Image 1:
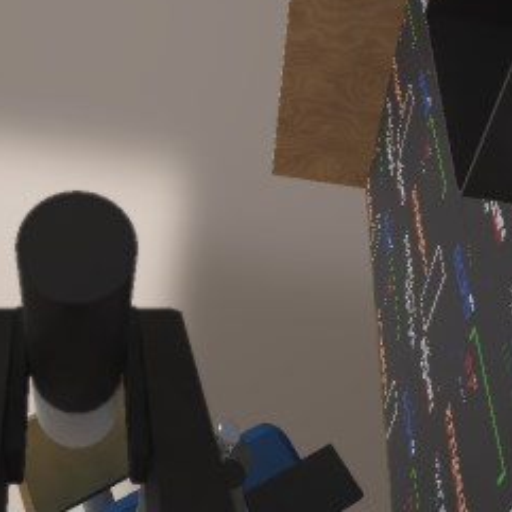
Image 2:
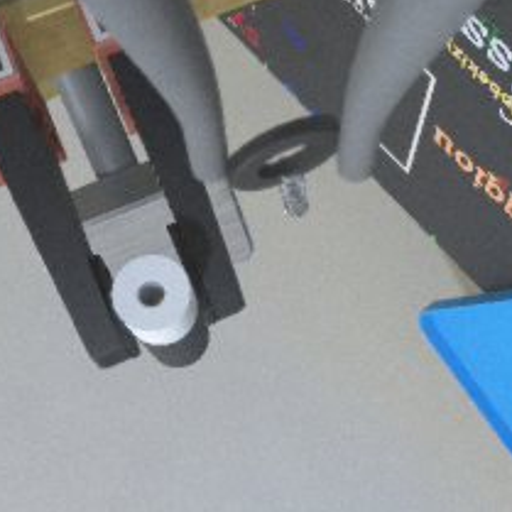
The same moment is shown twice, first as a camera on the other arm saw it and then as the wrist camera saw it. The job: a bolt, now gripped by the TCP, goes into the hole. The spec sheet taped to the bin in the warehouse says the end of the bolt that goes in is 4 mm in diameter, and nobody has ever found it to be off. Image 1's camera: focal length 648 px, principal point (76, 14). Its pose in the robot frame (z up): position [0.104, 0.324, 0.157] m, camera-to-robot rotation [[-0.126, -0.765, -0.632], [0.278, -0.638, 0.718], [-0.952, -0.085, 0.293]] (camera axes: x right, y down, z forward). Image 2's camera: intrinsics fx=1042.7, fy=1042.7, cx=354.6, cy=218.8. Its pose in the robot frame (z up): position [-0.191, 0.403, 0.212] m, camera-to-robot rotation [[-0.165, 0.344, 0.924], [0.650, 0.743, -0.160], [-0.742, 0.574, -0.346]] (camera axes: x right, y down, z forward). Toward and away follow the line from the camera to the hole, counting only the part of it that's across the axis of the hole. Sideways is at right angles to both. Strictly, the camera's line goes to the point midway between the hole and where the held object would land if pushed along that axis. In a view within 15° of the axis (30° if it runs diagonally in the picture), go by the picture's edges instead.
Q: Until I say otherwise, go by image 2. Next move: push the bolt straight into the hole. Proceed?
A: Not yet. Tilt the bolt's back end 4° right, pivoting on its tip. Move the bolt 25.2 mm left and 11.3 mm down in the image. Then slide it straight in.
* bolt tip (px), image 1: (229, 431)
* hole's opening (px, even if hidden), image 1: (76, 398)
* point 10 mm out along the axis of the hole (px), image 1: (76, 419)
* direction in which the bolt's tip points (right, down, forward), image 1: [0.06, -0.76, -0.64]
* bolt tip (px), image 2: (296, 206)
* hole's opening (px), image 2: (151, 292)
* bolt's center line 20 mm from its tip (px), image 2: (288, 169)
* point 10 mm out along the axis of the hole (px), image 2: (143, 280)
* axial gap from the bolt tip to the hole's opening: 17.3 mm
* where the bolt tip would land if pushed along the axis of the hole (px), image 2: (295, 233)
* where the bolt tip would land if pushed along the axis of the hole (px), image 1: (246, 397)
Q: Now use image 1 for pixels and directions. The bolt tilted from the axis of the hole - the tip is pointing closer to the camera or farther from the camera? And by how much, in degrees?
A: 3° farther
